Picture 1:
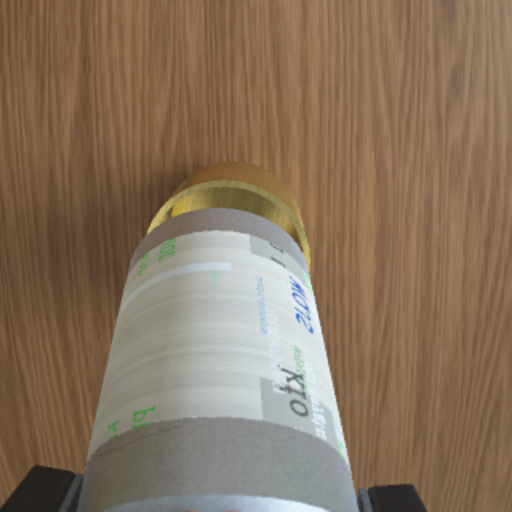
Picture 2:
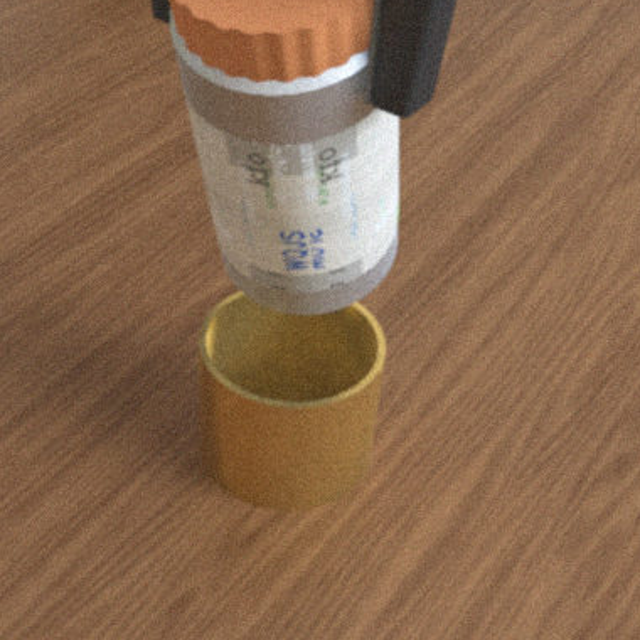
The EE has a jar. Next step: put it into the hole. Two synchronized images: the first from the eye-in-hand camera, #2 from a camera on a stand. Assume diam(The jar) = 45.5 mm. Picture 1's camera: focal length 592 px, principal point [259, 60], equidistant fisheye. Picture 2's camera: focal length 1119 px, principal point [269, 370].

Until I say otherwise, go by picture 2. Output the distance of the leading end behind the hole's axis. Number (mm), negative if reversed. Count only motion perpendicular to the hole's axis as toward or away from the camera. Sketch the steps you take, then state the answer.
Picture 2: leading end at [309, 244], hole at [292, 340]
Picture 1: leading end at [218, 279], hole at [225, 261]
Let g be the gap along the axis, d the offset away from picture 2's camera, and s the offset to the right in picture 2
s ≈ 2.6 mm
In picture 2 it looks 25.0 mm out along the axis: 0.74 g + 0.67 d = 25.0
In picture 1 it looks 4.9 mm out along the axis: 0.31 g - 0.69 d - 0.66 s = 4.9
Solving: g = 30.2 mm, d = 4.0 mm
Final answer: 4.0
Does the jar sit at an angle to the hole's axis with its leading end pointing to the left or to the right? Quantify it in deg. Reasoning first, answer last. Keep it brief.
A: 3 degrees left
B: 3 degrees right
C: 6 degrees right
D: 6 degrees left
Leading end at [309, 244]
50 mm back along its center line: [294, 110]
If it were straight, that would be at [322, 68]
The difference has a component of 24.9 px to the left
At about 4.47 px/mm, that's 24.9 / 4.47 = 5.6 mm
Its rear end leans asin(5.6 / 50) = 6° that way, so its leading end points to the right
Final answer: C
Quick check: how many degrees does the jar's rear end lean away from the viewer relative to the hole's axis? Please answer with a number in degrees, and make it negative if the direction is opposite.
-17
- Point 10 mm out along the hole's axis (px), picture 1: [223, 272]
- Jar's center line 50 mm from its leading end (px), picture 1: [217, 433]
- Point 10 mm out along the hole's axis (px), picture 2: [294, 313]
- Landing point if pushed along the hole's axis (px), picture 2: [302, 332]
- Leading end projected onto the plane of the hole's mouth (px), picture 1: [226, 247]
